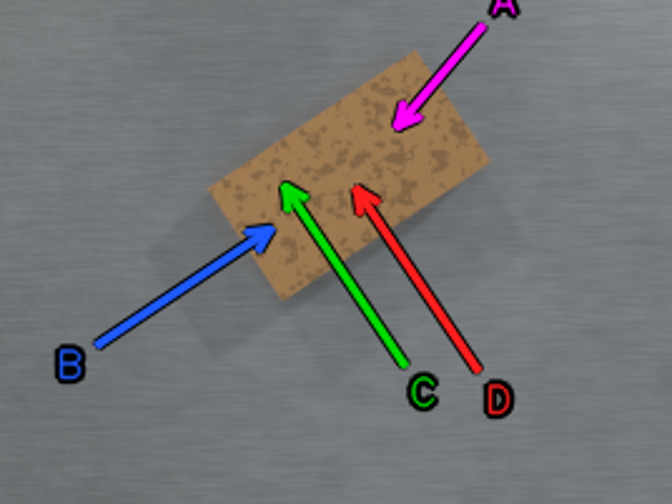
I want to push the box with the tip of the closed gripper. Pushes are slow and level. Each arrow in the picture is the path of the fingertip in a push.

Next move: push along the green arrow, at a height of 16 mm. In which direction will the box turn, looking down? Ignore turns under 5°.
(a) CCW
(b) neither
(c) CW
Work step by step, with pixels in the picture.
The push goes from (404, 364) to (285, 186).
In the picture, it goes mostly up.
The center of mass is at (347, 176).
The push's line passes left of the center of mass.
Pushing up, left of the center of mass, turns it clockwise.
Answer: c
